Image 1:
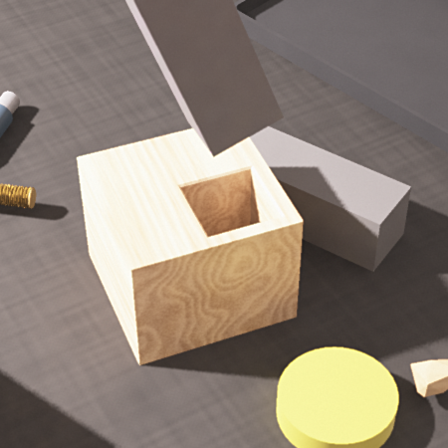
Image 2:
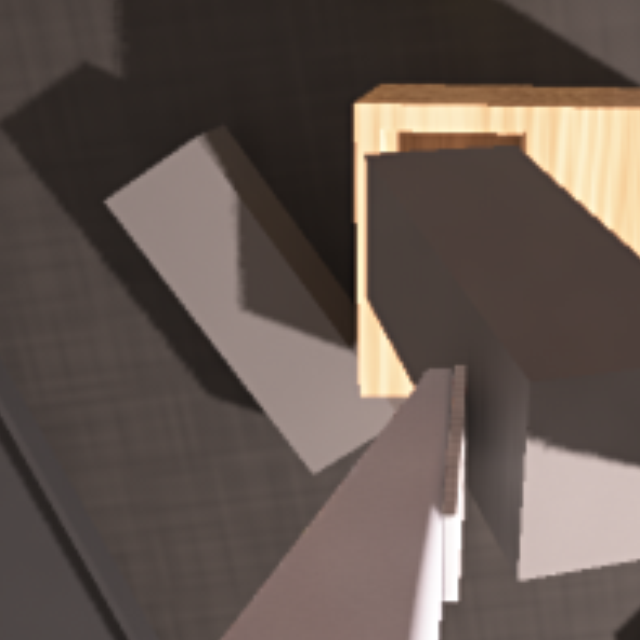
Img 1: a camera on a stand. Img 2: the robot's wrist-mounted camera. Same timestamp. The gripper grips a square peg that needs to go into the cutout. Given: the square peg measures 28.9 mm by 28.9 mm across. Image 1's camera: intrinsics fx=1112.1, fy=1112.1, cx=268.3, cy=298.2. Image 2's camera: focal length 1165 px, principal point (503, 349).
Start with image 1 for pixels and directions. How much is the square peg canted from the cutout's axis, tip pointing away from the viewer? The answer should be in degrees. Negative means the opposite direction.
-2
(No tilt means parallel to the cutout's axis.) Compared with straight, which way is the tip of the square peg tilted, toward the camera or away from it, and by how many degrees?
Toward the camera, 2°
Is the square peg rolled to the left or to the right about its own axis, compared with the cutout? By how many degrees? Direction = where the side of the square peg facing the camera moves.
0°
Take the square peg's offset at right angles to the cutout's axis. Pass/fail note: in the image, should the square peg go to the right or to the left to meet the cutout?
To the left
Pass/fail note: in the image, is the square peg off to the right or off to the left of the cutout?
Off to the right
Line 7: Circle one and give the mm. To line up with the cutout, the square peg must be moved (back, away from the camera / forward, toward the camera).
Back, away from the camera, 3.2 mm
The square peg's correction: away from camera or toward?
Away from the camera.
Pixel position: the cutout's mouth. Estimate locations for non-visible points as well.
(230, 200)
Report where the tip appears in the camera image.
(234, 119)
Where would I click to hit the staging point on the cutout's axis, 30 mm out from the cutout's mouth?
(230, 141)
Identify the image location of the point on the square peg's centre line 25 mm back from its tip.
(208, 64)
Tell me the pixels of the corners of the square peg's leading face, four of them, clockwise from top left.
(187, 120), (254, 82), (283, 117), (213, 157)
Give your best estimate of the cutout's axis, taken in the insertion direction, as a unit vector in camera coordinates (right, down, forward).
[-0.03, 0.67, 0.74]
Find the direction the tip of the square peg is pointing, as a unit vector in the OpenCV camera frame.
[0.34, 0.65, 0.68]
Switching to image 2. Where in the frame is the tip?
(440, 222)
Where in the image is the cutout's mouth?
(452, 201)
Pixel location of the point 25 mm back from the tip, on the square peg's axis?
(480, 273)
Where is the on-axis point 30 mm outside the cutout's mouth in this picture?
(444, 227)
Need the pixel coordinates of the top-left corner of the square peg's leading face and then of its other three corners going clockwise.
(364, 153), (516, 144), (509, 285), (366, 299)
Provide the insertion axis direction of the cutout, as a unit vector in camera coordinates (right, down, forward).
[0.01, -0.30, 0.96]
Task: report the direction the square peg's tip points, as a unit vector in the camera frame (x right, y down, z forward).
[-0.32, -0.44, 0.84]
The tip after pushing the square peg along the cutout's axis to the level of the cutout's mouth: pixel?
(452, 186)
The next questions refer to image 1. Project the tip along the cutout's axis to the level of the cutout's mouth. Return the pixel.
(233, 205)
